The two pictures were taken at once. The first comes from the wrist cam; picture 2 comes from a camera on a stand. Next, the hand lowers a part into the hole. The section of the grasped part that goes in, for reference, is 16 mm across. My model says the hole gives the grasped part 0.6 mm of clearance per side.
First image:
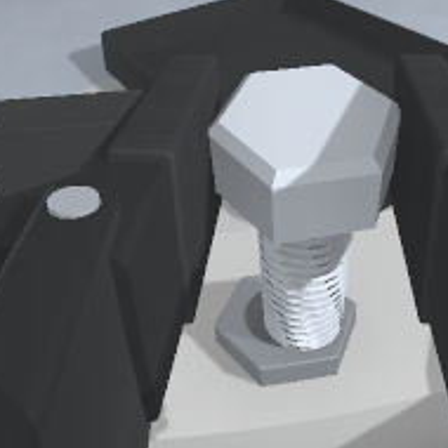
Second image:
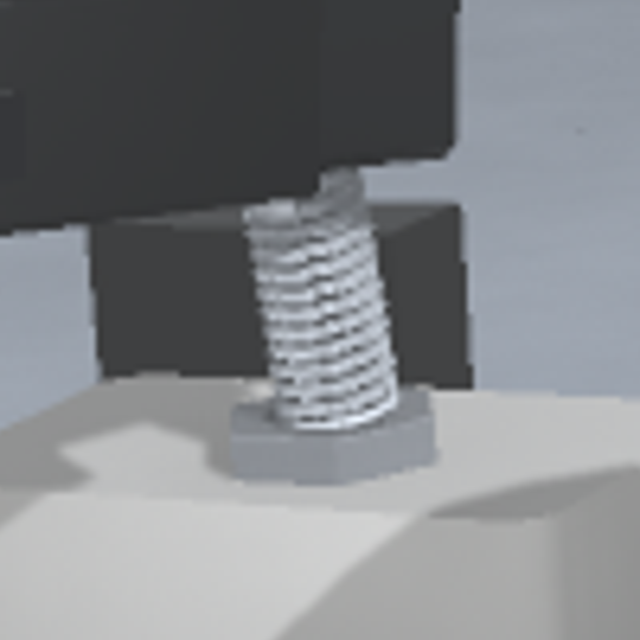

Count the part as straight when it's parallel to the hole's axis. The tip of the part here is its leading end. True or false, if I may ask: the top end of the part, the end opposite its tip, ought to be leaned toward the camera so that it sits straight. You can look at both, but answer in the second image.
False
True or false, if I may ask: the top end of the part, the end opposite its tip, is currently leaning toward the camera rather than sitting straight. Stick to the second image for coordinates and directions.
True
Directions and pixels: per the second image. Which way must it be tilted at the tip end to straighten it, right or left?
left
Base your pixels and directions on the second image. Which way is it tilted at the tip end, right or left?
right
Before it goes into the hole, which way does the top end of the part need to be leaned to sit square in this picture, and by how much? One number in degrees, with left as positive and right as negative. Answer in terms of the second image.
-5°
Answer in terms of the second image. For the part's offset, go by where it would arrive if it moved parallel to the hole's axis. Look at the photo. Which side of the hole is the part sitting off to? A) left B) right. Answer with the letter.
B
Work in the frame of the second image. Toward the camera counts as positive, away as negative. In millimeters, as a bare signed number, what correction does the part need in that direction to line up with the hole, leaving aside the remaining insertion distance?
-4.0
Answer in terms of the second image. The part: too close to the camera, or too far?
Too close
